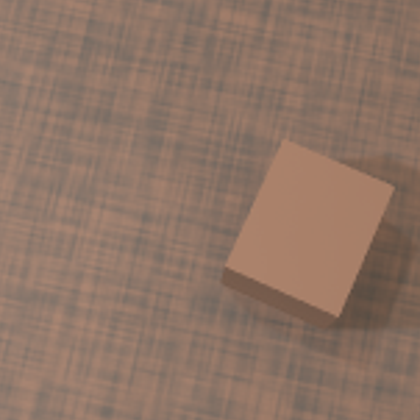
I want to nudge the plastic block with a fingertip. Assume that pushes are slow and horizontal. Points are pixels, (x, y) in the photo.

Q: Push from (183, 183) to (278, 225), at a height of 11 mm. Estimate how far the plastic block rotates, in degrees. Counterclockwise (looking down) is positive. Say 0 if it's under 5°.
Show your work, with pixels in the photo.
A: In the photo, it goes mostly right.
The center of mass is at (304, 236).
The push's line passes through the center of mass.
Pushing right, through the center of mass, slides it with almost no turn.
Answer: 0
